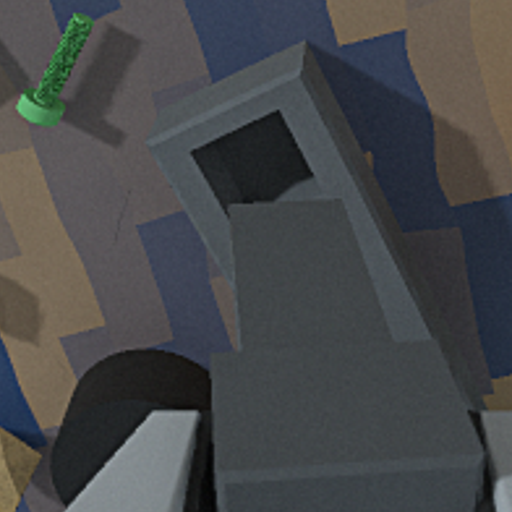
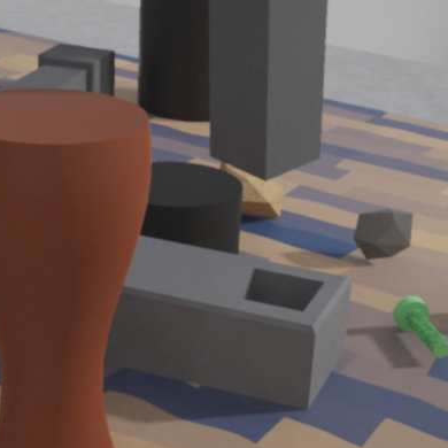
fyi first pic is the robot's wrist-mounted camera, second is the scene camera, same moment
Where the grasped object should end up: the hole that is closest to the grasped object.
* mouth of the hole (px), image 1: (256, 172)
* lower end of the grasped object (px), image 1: (286, 253)
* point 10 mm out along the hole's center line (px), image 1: (253, 188)
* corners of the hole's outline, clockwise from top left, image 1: (189, 151), (278, 109), (323, 193), (236, 232)
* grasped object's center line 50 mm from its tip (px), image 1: (311, 374)
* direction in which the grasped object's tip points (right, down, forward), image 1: [-0.12, -0.55, 0.83]
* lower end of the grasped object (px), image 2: (265, 157)
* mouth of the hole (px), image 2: (277, 288)
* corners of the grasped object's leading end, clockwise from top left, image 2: (209, 156), (264, 135), (320, 158), (265, 181)
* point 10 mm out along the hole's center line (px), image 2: (280, 258)
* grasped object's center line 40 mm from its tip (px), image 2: (268, 17)
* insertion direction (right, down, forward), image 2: [-0.08, 0.91, 0.41]
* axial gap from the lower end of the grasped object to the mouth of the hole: 42.7 mm
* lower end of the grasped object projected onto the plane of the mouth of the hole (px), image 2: (254, 295)
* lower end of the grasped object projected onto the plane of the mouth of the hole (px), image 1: (294, 176)
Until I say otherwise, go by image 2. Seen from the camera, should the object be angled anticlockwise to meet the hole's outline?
Yes
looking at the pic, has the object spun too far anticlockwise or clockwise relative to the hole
clockwise
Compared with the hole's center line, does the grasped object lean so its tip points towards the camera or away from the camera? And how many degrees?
away, 7°
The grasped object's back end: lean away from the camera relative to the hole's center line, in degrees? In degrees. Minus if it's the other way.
-7
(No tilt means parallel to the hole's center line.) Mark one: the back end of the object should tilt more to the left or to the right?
right
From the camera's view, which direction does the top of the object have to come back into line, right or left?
Right
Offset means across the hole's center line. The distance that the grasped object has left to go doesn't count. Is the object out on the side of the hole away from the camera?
No
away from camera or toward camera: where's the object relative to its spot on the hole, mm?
toward camera, 5.7 mm
